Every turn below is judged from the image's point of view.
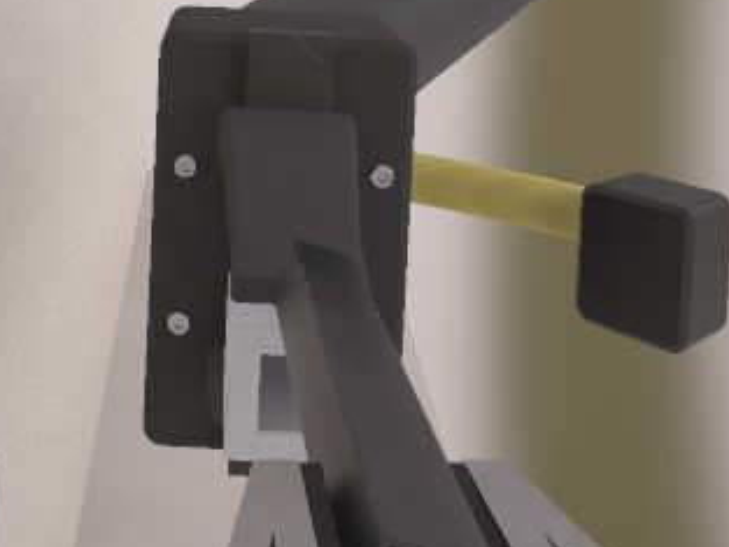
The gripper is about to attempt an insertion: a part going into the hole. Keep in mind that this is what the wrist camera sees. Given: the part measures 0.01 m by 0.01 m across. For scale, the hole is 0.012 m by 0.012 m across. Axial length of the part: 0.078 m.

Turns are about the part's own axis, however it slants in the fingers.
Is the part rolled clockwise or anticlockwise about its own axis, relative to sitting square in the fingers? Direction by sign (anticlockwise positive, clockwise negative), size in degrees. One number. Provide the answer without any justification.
-17
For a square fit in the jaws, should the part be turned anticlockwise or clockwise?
Anticlockwise
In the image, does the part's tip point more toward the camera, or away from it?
Away
